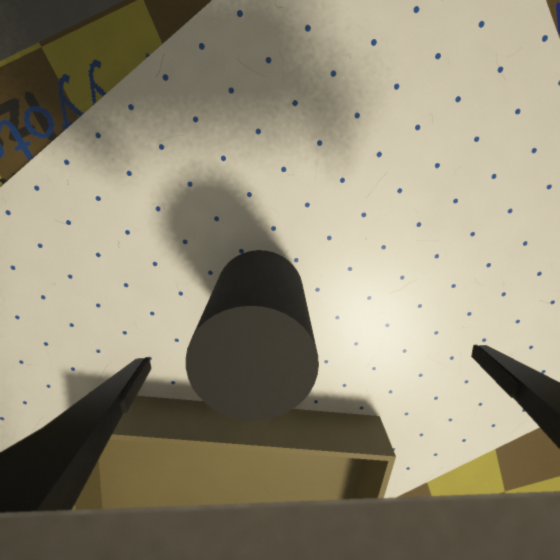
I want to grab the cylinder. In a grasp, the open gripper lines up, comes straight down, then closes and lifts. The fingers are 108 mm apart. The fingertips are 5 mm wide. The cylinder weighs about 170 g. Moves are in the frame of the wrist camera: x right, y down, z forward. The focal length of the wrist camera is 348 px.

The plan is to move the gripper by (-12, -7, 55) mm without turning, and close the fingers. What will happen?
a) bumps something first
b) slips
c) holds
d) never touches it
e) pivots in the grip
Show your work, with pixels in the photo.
Open fingertips: (167, 322) and (385, 313)
Their height above the table: 48 mm
Way in: clear.
The fingers overlap it by 34 mm from their tips.
Width at the pads: 53 mm
Once gripped, the pads press on it about 10° from head-on.
Weight: about 170 g
Center of mass: (257, 321), 5 mm horizontally from the middle of where it's gripped
The pads can hold that.
Answer: c

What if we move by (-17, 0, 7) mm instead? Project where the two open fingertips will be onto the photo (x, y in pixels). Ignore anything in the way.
(109, 357) and (411, 346)

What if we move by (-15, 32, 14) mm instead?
(124, 439) and (410, 428)

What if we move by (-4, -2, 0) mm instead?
(138, 356) and (459, 344)

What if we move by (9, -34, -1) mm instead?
(178, 262) and (501, 250)

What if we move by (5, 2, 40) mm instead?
(195, 345) and (434, 336)

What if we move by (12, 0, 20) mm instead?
(200, 350) and (473, 340)

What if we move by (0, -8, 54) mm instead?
(191, 320) and (410, 312)

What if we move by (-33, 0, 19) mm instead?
(85, 351) and (361, 340)
